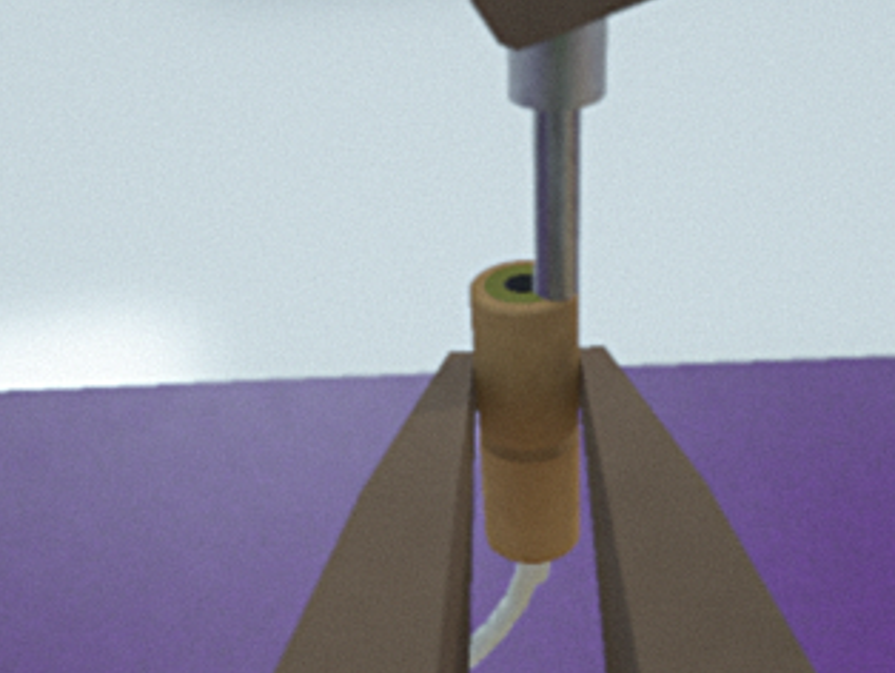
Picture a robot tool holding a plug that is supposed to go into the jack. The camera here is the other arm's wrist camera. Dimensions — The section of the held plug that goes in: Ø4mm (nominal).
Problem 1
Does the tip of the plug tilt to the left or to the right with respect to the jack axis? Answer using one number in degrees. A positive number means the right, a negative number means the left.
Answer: -1
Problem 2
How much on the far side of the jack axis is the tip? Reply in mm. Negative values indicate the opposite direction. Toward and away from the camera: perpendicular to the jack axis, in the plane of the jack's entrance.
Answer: -25
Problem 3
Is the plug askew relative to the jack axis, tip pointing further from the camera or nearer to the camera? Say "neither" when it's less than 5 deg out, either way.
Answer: neither
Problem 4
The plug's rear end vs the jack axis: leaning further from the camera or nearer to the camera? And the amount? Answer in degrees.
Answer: Nearer, 1 deg
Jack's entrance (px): (524, 283)
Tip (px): (557, 294)
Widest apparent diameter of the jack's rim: 41 px
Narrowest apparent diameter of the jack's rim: 20 px
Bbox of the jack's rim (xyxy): [503, 273, 544, 293]
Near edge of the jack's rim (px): (524, 293)
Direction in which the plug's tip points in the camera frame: [0.07, 0.79, 0.61]
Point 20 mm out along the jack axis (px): (518, 111)
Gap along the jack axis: 12 mm
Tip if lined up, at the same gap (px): (520, 180)
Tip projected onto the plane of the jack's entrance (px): (558, 409)
